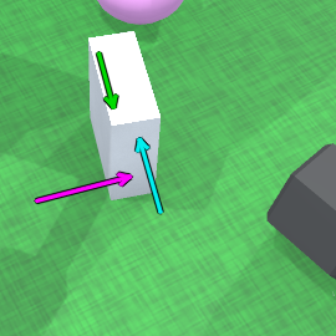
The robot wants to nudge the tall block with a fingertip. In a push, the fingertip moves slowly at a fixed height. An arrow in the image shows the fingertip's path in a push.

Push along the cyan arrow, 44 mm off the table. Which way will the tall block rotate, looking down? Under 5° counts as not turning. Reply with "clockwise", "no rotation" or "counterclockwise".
no rotation
